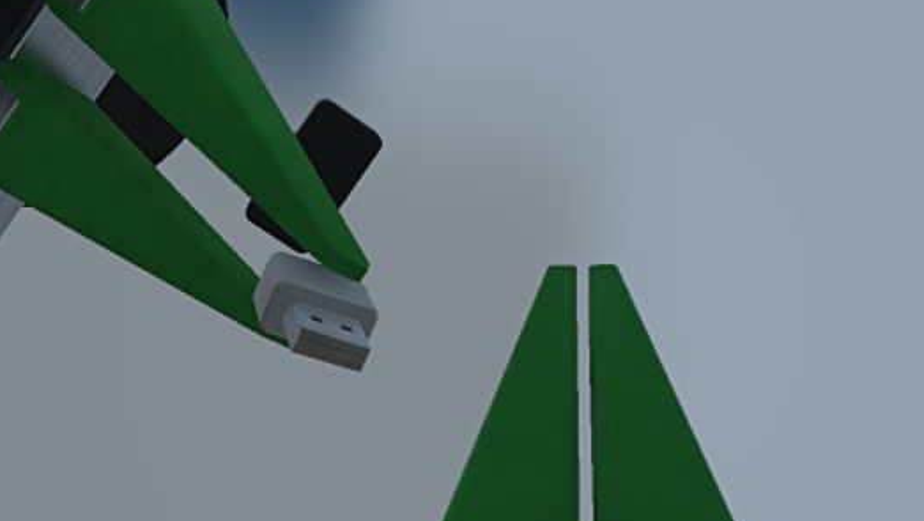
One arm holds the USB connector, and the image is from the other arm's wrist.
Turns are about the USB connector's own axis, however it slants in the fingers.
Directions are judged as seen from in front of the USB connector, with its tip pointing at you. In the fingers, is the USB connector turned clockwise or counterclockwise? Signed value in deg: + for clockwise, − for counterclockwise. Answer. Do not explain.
-13.5
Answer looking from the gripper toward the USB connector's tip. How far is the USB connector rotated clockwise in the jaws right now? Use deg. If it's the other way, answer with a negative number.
13.5
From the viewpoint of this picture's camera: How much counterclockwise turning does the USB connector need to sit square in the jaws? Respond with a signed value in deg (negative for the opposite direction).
-13.5
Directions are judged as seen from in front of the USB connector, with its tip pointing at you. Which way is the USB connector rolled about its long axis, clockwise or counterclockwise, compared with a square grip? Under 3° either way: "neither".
counterclockwise
